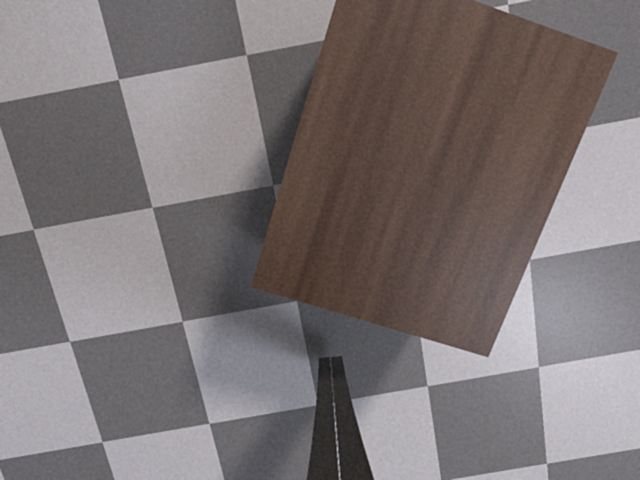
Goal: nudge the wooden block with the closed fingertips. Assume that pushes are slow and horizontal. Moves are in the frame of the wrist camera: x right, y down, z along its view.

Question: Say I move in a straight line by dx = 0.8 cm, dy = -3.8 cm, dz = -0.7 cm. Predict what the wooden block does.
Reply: It slides along with almost no turn.
